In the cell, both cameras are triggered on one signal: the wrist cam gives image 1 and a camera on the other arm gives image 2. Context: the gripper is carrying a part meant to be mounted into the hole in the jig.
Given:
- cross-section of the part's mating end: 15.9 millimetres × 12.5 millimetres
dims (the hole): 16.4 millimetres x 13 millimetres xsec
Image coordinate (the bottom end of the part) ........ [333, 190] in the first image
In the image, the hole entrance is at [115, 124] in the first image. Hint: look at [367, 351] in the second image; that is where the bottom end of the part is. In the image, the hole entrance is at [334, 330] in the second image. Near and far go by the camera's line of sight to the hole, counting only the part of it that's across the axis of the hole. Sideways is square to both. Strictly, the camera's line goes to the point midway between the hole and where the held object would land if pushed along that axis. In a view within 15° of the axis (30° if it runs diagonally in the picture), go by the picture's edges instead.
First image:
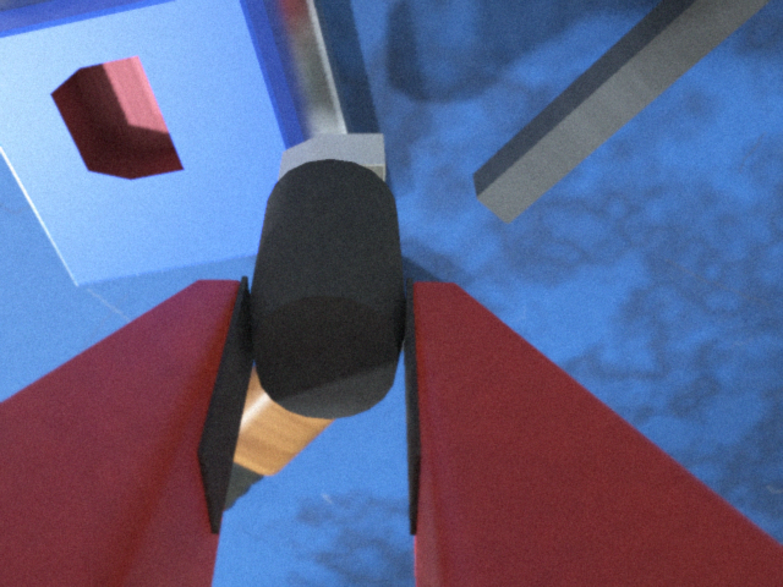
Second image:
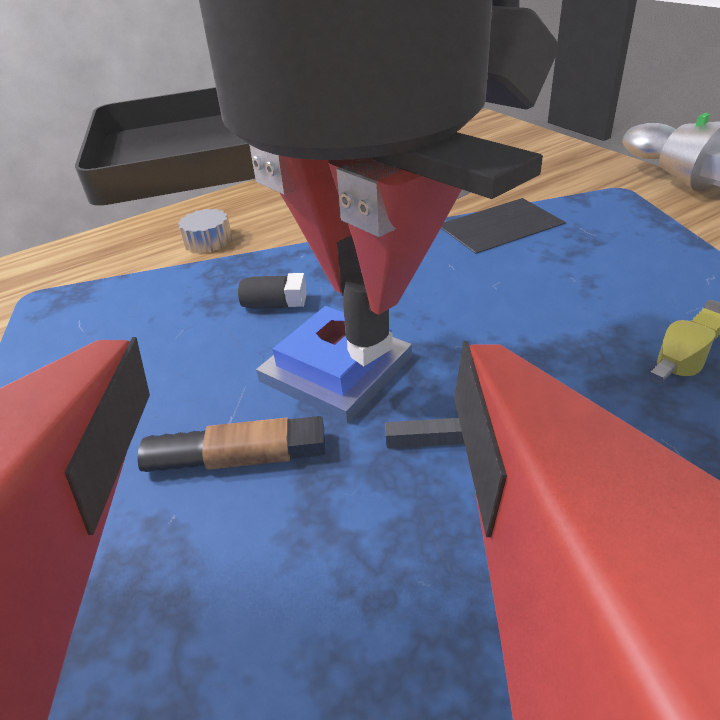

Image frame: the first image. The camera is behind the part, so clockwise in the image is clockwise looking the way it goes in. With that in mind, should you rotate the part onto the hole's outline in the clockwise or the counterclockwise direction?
Rotate it in the counterclockwise direction.

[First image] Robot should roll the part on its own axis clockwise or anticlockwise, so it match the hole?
anticlockwise

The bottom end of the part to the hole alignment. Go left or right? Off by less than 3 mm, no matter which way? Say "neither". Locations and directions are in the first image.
left

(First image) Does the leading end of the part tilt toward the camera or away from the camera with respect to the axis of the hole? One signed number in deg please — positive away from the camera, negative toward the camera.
2

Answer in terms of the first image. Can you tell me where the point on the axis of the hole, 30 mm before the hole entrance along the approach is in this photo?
[37, 254]

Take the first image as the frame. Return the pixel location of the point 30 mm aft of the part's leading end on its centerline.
[327, 336]

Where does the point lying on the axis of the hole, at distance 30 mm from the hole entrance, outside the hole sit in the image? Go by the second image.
[327, 274]

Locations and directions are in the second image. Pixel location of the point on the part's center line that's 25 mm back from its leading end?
[366, 300]

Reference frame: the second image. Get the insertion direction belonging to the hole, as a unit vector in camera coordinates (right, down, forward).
[0.09, 0.77, 0.63]

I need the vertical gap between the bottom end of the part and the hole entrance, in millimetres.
7.4 mm

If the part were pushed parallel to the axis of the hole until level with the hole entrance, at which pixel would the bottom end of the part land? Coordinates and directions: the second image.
[369, 364]

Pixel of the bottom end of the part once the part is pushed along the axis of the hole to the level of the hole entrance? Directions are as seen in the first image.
[336, 163]

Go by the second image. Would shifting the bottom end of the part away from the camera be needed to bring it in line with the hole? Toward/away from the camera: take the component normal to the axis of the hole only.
yes

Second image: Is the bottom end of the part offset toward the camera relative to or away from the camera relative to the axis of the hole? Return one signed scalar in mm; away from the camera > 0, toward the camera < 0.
-26.2
